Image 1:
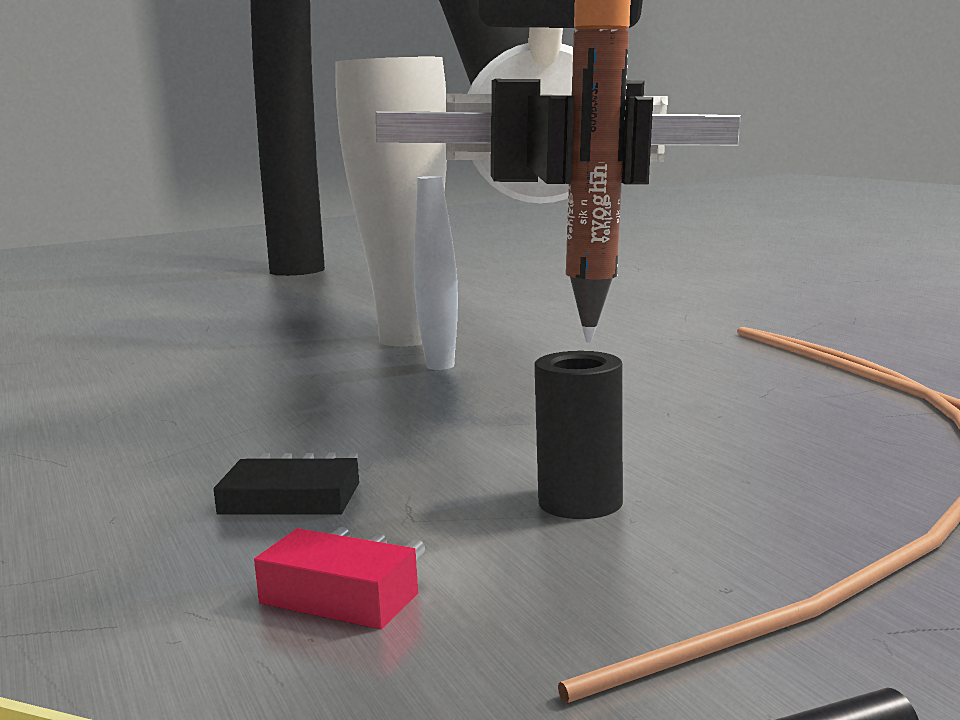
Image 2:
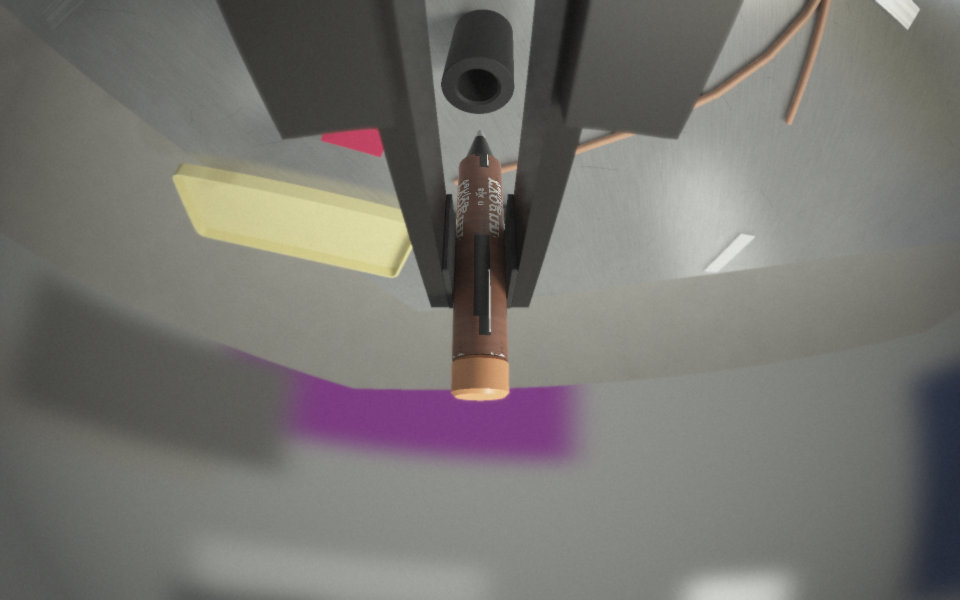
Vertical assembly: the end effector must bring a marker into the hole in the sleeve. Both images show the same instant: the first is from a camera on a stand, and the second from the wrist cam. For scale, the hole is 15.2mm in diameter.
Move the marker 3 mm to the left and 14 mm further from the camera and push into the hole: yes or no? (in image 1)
No. Swing the marker's tail end 3° to the left, pivoting on its leading end. Then make that move, and slide it straight in.
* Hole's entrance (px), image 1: (578, 361)
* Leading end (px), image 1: (588, 342)
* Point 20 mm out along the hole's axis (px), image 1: (576, 297)
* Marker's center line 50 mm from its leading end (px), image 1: (595, 166)
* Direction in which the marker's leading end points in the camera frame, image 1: [-0.01, 0.97, 0.26]
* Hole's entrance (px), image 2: (477, 87)
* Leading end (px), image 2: (479, 131)
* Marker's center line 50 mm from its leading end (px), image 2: (479, 243)
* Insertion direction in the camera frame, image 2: [0.05, -0.92, 0.39]
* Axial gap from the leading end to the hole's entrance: 10 mm
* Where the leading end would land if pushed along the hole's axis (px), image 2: (481, 116)
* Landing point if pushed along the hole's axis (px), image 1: (589, 373)
